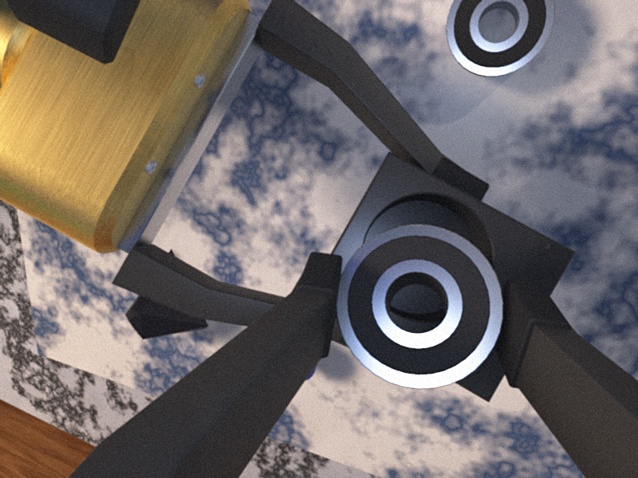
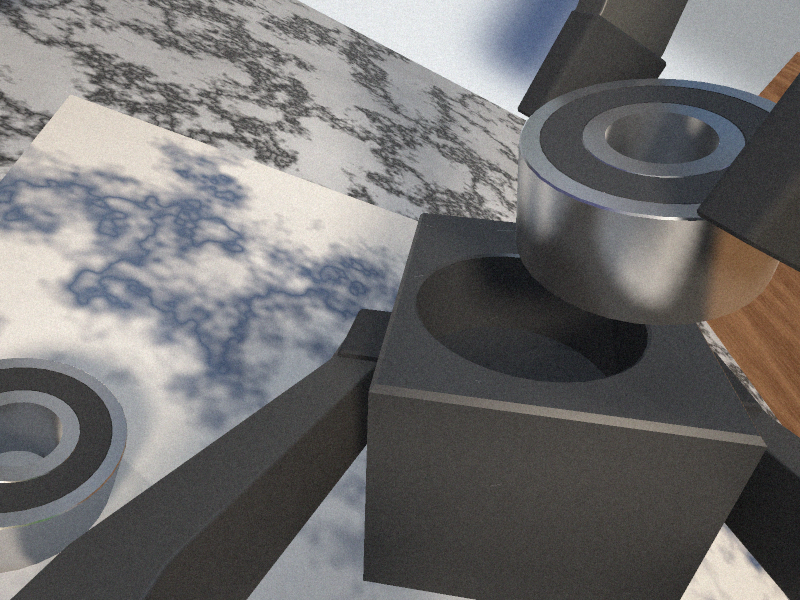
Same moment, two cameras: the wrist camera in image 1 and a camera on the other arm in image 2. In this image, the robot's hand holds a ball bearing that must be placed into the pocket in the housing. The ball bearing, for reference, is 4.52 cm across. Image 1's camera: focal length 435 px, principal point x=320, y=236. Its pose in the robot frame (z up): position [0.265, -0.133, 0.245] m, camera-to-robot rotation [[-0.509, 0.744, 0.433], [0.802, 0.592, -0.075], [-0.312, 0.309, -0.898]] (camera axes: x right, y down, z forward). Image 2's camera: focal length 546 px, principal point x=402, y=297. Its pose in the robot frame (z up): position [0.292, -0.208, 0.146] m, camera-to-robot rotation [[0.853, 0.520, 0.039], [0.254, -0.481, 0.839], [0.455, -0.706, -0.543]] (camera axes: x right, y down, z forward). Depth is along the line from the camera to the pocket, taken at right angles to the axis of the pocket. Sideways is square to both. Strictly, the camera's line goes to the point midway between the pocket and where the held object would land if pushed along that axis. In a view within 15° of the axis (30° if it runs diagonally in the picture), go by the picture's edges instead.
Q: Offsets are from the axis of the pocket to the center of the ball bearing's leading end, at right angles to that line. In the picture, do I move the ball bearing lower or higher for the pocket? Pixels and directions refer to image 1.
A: Move it higher in the picture.
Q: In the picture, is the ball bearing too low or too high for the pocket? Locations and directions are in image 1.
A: It's too low in the picture.
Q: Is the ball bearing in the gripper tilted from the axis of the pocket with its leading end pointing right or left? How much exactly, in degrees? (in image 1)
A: 7.8° right
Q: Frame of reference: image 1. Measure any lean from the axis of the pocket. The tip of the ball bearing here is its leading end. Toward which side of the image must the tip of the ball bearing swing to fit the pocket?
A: Left
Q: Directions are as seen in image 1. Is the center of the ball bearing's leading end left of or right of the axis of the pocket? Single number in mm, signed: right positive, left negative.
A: -6
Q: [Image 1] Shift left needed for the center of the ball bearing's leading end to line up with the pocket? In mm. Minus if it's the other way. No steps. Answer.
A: -6
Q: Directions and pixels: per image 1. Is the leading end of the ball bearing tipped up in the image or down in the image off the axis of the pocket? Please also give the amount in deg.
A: 13.6° down
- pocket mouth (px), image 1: x=427, y=257
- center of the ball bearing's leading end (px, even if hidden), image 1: x=416, y=310
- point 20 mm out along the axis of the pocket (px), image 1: x=437, y=257
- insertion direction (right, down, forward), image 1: [0.08, 0.04, 1.00]
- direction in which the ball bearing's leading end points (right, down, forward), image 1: [0.22, 0.27, 0.94]
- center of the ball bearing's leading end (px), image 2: x=637, y=237
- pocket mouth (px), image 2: x=529, y=306
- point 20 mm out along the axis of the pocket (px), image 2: x=548, y=214
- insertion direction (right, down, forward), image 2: [-0.05, 0.85, 0.52]
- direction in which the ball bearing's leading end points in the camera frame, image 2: [0.12, 0.71, 0.69]
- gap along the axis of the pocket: 16 mm
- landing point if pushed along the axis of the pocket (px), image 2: x=615, y=308
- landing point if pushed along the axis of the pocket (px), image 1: x=410, y=305
